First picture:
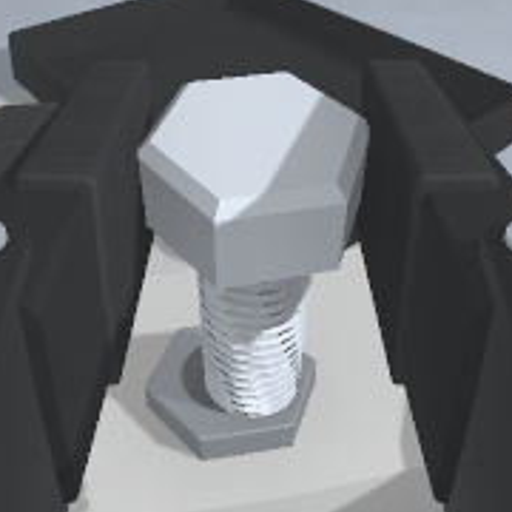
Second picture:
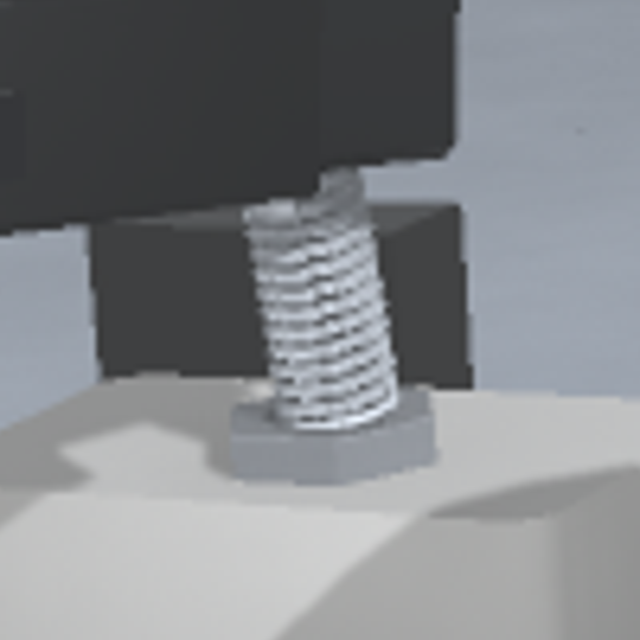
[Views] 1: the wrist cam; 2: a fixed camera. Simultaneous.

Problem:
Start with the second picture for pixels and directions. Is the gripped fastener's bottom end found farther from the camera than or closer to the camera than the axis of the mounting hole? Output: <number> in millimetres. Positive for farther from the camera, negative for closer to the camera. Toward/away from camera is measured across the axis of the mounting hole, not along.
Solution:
-4.0
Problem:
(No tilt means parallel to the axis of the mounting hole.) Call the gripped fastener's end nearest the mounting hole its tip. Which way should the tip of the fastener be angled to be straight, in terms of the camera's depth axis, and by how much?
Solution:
Toward the camera, 6°
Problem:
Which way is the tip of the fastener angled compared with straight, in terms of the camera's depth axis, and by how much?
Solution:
Away from the camera, 6°
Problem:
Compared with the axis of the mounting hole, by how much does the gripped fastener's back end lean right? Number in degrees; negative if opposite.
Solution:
-5
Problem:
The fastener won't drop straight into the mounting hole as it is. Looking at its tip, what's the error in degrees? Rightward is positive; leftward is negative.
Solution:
+5°
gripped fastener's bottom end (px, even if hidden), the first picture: (252, 379)
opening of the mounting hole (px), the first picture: (231, 373)
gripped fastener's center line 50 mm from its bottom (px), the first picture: (256, 150)
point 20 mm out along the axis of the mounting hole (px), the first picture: (230, 289)
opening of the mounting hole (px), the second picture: (330, 411)
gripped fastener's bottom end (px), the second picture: (339, 409)
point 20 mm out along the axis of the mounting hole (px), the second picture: (319, 256)
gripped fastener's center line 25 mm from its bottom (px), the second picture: (308, 221)
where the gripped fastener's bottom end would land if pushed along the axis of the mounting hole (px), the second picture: (339, 417)
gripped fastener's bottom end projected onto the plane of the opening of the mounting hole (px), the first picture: (252, 383)
